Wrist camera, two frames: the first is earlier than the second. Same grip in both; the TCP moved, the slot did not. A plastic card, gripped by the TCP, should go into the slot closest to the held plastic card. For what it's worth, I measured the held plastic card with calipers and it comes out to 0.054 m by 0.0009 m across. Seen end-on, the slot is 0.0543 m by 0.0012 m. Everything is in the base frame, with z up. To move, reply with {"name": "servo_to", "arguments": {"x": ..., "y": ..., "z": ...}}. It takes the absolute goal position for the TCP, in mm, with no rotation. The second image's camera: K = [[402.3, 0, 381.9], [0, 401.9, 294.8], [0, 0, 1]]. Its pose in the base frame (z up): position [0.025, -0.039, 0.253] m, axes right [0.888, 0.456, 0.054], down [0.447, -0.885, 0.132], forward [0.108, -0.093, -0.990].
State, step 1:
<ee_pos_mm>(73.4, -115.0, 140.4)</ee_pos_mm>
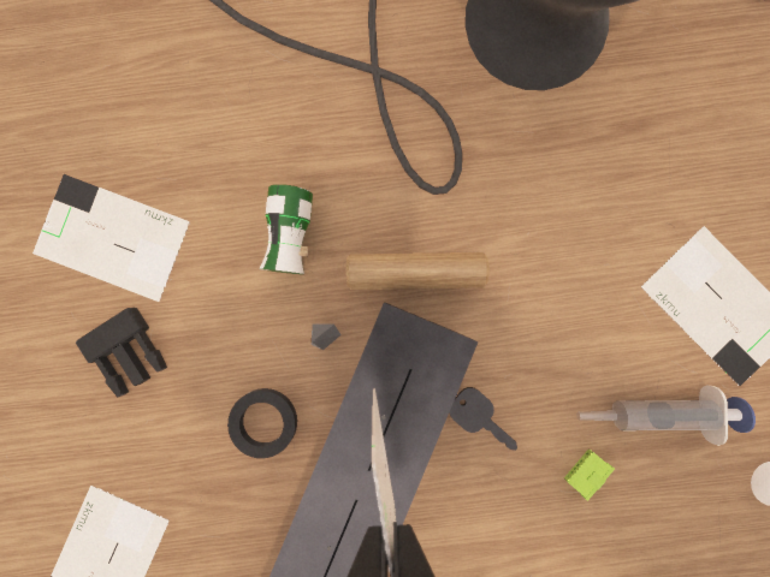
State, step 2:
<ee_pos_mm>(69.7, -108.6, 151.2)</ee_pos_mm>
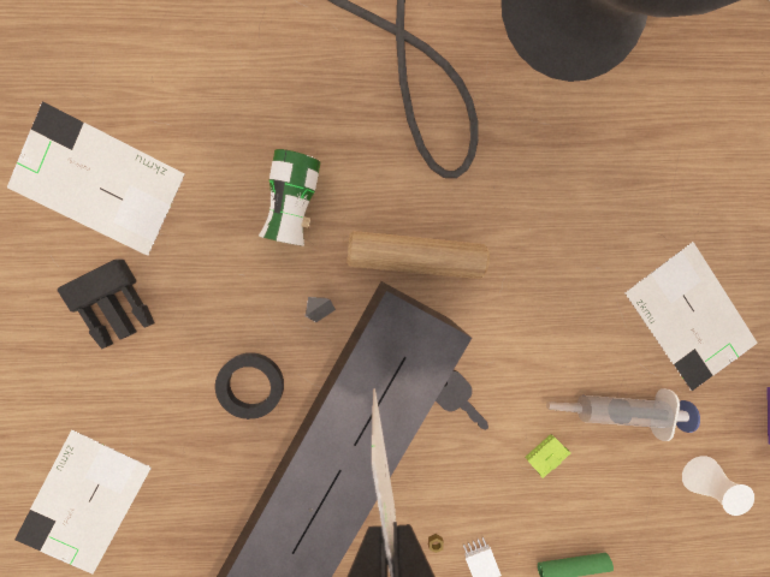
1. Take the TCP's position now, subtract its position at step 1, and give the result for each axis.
(-3.7, 6.4, 10.8)
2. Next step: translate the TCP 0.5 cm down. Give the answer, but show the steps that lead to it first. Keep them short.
Now at (69.7, -108.6, 151.2)
Move by (0.0, 0.0, -5.0)
x: 69.7 + 0.0 = 69.7
y: -108.6 + 0.0 = -108.6
z: 151.2 - 5.0 = 146.2
Answer: {"name": "servo_to", "arguments": {"x": 69.7, "y": -108.6, "z": 146.2}}
